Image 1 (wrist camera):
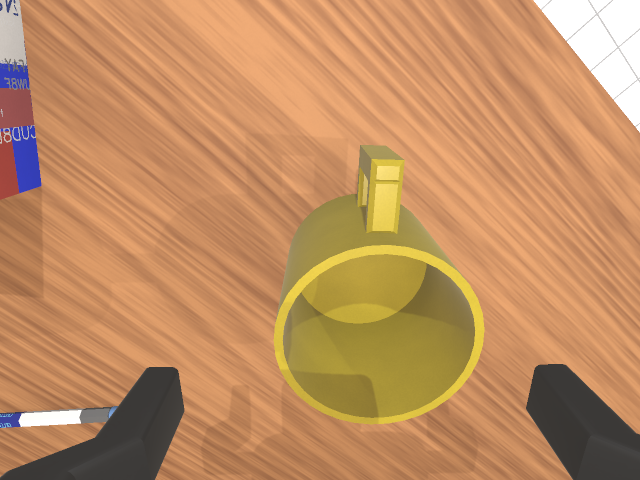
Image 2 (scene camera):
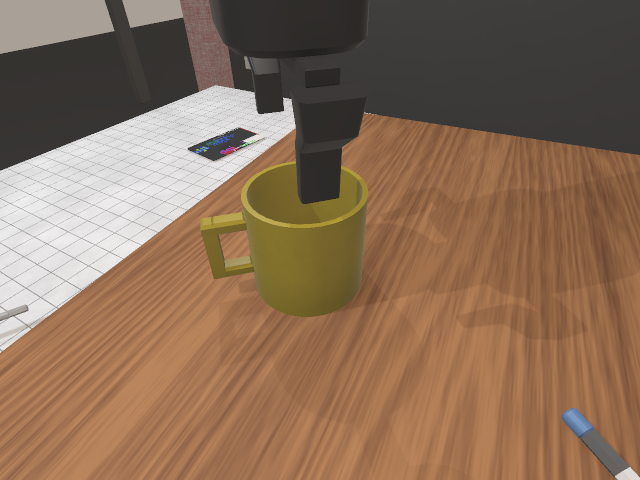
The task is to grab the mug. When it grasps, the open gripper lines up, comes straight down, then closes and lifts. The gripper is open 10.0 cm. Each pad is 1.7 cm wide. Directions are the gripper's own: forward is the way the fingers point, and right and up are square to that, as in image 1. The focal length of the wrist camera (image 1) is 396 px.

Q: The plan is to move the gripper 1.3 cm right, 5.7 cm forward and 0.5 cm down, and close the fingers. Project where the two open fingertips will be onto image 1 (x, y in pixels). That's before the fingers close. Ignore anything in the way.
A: [257, 306] and [490, 304]

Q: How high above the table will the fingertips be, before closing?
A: 5.7 cm

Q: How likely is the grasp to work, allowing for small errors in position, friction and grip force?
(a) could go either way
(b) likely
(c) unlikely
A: b
